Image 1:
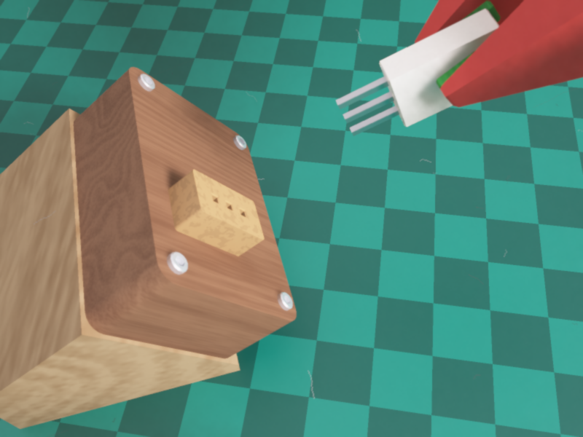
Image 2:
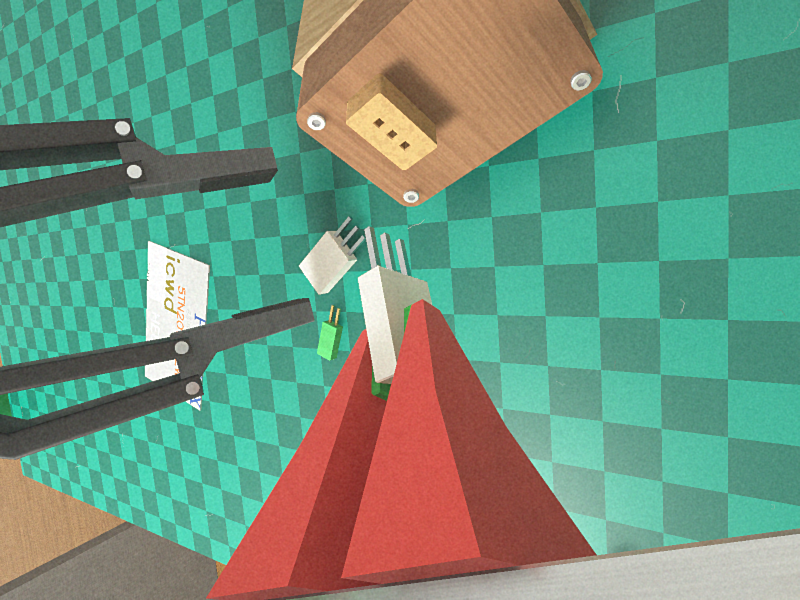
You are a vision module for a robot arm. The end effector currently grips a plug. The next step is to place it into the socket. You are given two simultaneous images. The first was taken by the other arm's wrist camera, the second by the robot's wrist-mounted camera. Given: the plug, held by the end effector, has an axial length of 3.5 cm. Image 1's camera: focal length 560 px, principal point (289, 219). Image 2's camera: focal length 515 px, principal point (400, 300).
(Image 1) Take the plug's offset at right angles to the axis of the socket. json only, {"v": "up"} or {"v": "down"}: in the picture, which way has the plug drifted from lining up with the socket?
{"v": "up"}
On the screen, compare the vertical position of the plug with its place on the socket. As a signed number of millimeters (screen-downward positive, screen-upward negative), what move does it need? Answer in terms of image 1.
+0.8 mm
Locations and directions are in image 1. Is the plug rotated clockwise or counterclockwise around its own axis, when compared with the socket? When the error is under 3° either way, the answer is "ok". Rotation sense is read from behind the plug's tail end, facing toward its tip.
ok
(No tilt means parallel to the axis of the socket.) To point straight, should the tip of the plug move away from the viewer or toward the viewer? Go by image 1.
away
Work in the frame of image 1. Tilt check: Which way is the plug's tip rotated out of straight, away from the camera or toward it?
The tip is rotated 11° toward the camera.
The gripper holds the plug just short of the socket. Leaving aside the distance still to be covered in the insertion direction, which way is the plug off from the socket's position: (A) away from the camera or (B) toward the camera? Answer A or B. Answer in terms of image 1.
B
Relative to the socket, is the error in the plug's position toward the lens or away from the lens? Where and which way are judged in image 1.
Toward the lens
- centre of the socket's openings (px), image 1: (229, 205)
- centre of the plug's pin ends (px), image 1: (344, 118)
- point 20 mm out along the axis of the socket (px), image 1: (291, 161)
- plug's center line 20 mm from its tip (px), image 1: (430, 77)
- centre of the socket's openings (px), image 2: (392, 134)
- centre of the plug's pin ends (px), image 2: (384, 235)
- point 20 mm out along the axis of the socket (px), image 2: (393, 186)
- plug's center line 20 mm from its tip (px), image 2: (400, 315)
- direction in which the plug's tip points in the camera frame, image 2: [-0.18, -0.91, 0.38]
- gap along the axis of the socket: 36.6 mm
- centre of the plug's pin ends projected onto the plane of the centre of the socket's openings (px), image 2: (384, 131)
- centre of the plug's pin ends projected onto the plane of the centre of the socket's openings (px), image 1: (224, 205)
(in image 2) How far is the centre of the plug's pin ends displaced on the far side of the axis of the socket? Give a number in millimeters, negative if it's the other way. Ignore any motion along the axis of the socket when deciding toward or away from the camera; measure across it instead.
-0.9
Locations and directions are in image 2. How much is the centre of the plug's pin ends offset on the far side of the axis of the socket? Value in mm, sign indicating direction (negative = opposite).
-0.9
